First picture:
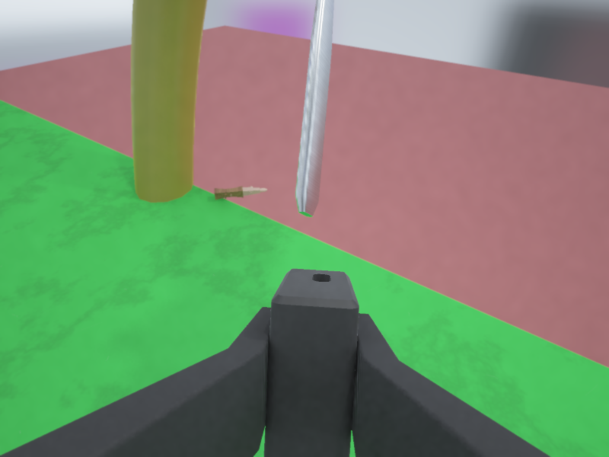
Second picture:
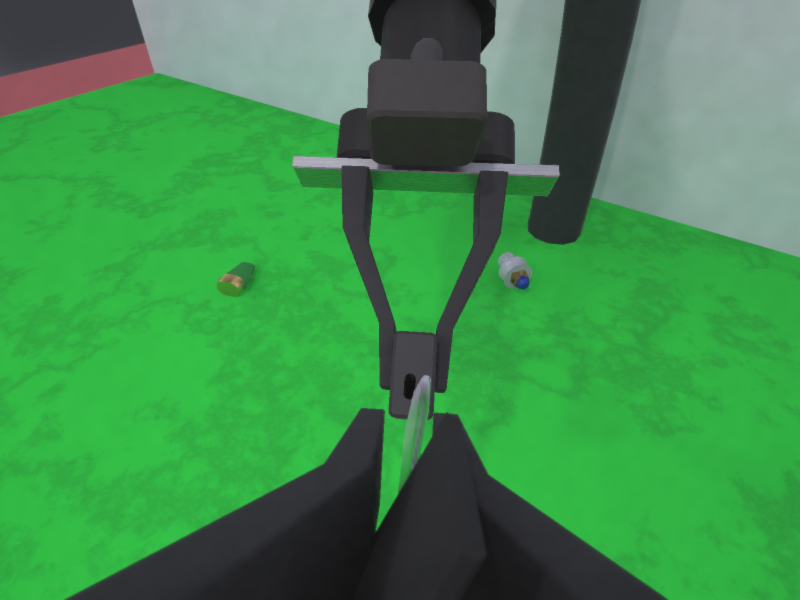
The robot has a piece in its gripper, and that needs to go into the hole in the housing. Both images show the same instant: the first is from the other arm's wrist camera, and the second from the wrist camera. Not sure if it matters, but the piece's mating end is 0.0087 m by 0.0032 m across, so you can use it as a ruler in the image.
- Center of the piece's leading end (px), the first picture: [305, 214]
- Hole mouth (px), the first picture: [321, 277]
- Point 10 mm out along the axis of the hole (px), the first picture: [323, 237]
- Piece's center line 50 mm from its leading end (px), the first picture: [322, 37]
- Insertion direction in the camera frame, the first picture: [-0.05, 1.00, 0.06]
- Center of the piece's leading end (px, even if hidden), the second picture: [422, 384]
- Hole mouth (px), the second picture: [409, 386]
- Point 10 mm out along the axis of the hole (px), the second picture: [409, 384]
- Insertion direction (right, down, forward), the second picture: [0.03, 0.25, 0.97]
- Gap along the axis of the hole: 15.4 mm
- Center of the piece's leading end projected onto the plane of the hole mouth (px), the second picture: [422, 387]
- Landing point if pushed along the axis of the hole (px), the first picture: [302, 276]
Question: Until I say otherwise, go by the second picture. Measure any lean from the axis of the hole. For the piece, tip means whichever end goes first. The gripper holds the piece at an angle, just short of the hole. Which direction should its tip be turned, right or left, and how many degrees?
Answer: Left, 2 degrees
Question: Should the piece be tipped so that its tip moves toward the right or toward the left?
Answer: Its tip should move toward the left.
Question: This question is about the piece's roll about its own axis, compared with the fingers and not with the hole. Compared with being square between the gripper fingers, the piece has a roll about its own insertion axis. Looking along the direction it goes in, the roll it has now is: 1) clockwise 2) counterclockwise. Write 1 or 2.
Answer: 1
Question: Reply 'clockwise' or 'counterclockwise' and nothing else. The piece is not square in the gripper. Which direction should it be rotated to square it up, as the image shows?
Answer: counterclockwise
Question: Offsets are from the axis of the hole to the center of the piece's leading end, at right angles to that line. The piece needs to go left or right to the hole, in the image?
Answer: Left
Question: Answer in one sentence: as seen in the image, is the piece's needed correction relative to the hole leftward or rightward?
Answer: Its needed correction is leftward.
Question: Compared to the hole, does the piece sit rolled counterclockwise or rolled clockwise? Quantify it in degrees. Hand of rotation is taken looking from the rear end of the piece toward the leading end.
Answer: Clockwise, 27 degrees
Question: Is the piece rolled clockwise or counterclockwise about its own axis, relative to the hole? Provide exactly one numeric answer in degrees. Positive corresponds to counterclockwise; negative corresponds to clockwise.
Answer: -27
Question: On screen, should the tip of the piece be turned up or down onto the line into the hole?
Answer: down
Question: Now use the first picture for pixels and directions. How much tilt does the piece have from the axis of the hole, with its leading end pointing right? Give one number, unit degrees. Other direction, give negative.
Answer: -2
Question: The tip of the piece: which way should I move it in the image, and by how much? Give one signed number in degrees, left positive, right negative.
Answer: -2°
